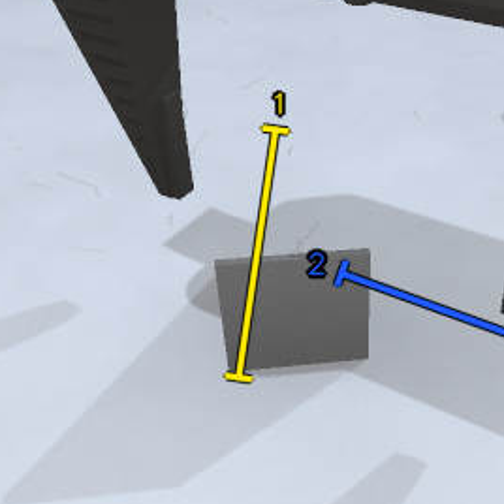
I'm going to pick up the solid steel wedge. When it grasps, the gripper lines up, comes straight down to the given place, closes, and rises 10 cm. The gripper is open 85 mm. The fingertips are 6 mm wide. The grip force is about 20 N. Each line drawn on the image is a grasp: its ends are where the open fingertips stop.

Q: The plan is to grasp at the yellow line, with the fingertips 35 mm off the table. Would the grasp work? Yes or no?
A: No
